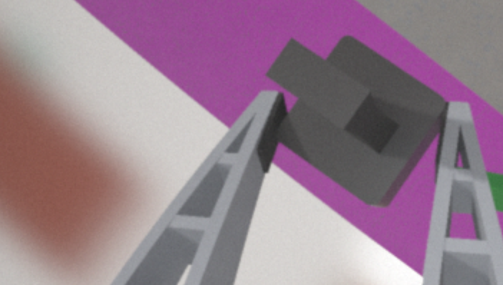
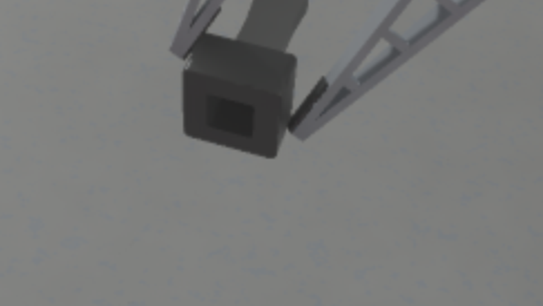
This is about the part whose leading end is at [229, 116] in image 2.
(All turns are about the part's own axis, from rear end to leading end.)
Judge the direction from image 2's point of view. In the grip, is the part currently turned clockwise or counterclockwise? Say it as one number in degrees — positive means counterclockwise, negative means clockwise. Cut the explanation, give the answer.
30
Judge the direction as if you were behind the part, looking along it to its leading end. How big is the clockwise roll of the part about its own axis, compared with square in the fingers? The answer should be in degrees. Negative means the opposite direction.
30
